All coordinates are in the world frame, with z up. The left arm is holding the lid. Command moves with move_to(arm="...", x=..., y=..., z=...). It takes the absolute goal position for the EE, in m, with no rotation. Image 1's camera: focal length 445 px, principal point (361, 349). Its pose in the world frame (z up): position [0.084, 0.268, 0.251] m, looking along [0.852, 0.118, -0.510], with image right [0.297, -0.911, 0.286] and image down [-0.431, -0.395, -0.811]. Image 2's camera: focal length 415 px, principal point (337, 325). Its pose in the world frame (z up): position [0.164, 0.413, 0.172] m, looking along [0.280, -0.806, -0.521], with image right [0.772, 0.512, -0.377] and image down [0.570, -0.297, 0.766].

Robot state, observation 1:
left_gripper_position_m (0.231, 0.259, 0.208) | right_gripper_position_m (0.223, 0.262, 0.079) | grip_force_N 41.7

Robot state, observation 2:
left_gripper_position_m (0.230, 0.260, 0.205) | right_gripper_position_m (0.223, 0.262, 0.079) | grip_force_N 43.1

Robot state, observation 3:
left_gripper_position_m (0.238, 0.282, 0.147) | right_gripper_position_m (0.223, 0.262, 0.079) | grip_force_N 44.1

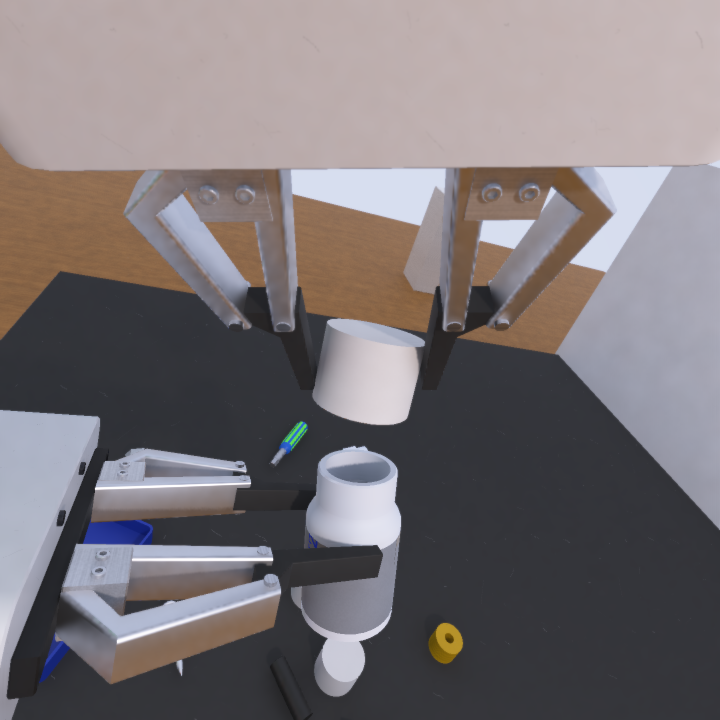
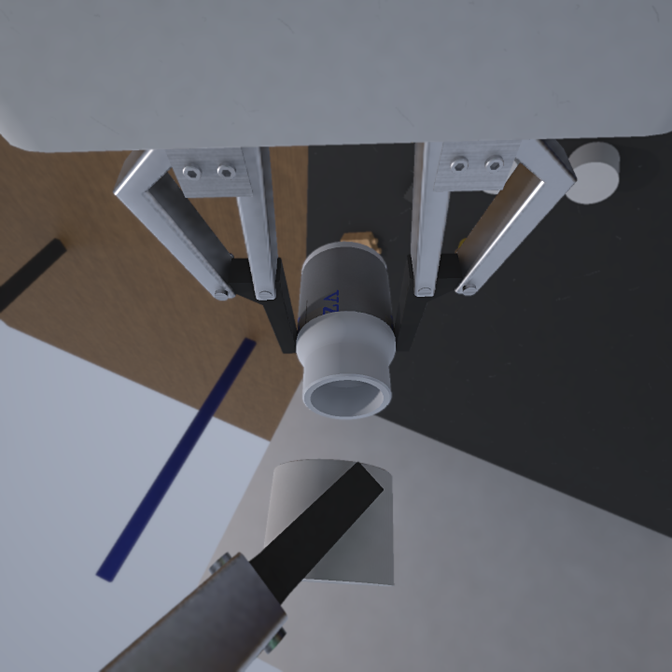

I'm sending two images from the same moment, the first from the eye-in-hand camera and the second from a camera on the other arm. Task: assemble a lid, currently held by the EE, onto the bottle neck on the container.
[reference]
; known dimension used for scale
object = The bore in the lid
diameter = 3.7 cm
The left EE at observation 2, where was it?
(0.230, 0.260, 0.205)

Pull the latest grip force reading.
44.1 N

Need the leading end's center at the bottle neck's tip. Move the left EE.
move_to(arm="left", x=0.236, y=0.273, z=0.116)
